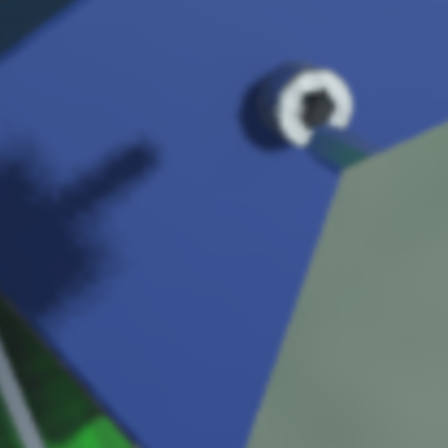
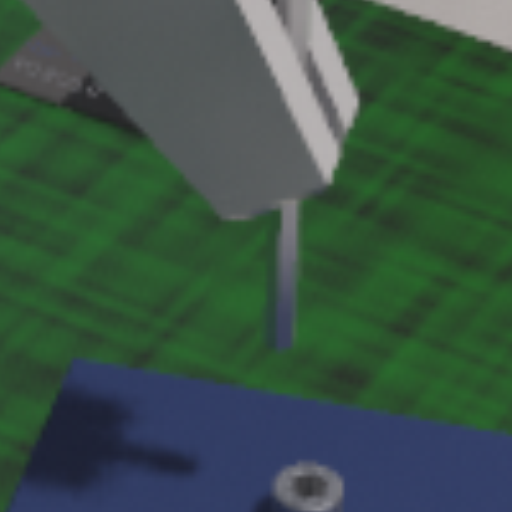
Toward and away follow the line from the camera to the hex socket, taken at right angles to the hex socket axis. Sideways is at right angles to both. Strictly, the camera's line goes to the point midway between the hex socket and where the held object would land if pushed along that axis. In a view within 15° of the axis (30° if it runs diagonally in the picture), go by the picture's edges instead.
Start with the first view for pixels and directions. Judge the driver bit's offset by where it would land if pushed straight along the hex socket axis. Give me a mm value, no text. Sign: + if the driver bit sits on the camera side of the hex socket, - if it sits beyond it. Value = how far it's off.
6.9
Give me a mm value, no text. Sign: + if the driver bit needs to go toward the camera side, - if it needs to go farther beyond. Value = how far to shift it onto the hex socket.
-6.9
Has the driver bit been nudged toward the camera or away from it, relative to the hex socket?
Toward it
